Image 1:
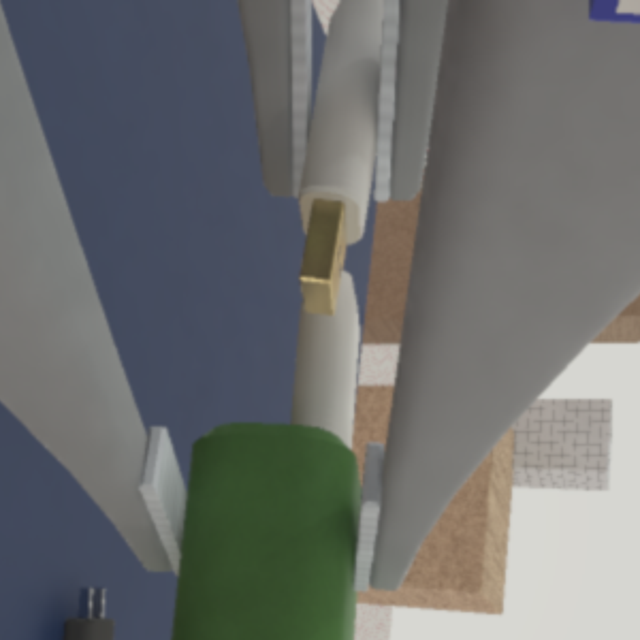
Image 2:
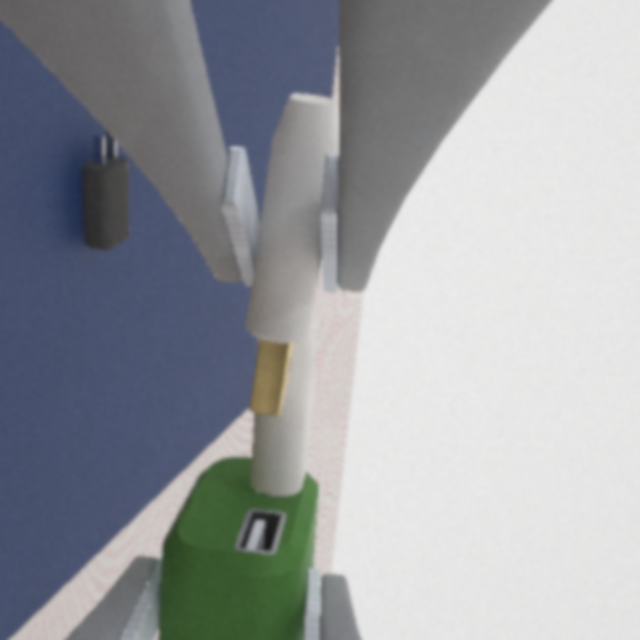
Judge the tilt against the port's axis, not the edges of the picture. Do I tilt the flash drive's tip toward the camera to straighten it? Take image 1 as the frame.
Yes.
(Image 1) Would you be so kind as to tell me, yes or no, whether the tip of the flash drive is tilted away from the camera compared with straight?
Yes
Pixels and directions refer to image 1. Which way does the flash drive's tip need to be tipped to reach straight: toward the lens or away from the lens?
Toward the lens, by 4°.
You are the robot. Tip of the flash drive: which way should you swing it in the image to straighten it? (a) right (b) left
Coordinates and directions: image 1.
a
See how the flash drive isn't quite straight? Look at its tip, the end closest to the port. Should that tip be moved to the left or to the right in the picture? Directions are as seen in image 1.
Right
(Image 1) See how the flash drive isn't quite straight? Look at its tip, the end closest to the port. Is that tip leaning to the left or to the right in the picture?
Left
